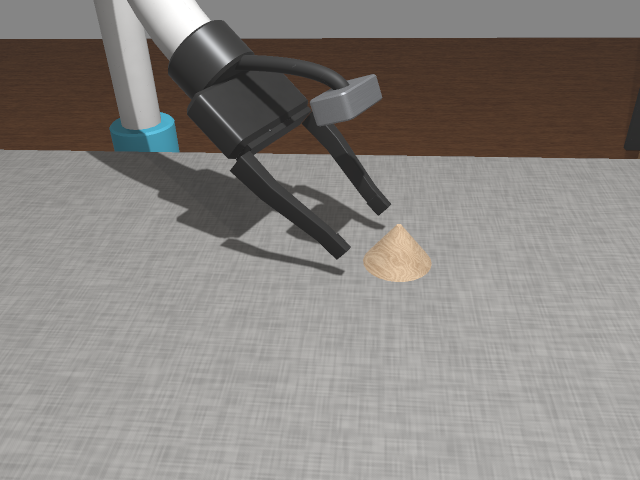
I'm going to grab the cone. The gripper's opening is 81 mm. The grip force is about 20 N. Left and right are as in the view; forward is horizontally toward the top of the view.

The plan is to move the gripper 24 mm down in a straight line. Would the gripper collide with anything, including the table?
Yes
